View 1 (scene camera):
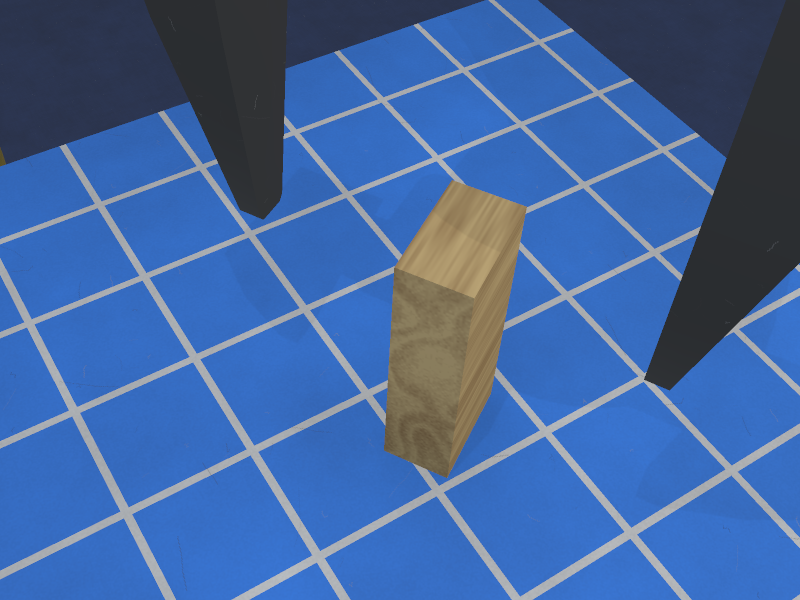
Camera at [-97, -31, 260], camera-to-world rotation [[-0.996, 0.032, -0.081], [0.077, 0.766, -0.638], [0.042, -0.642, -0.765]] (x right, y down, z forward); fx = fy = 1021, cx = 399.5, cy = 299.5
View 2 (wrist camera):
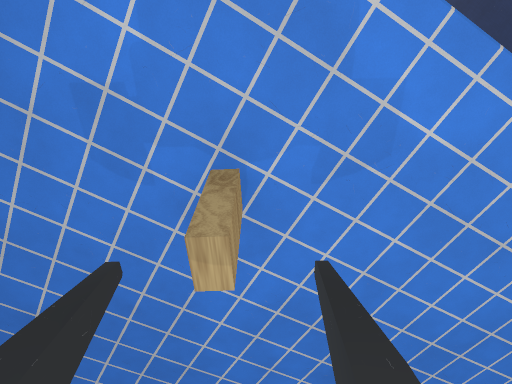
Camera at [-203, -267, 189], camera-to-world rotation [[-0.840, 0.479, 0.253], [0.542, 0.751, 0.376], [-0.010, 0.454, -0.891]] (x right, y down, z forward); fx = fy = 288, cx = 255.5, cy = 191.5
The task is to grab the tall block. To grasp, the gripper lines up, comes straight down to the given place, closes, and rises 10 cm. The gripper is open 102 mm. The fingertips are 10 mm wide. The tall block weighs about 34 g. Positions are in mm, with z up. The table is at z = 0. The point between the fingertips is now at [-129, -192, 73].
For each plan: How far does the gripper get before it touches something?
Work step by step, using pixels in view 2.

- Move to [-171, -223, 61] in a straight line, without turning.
Path of the gripper's tip: [217, 266] to [253, 172]
Height above the table: 73 mm to 61 mm
Nothing is in the way.
Answer: All the way
